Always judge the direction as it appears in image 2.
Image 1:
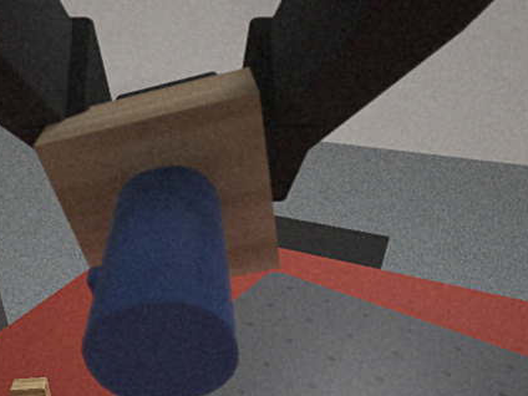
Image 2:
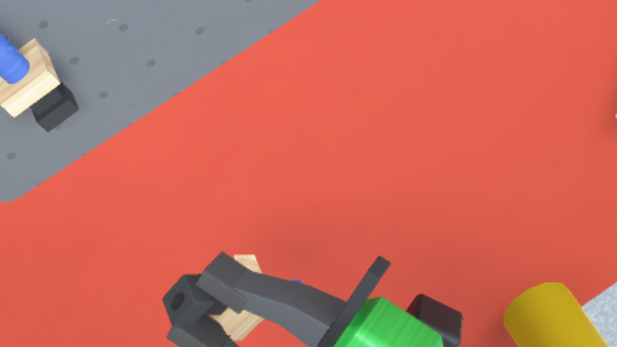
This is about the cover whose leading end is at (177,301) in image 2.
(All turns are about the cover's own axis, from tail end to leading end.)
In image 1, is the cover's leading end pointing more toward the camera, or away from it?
away

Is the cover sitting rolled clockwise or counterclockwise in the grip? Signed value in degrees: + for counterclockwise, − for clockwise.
-13
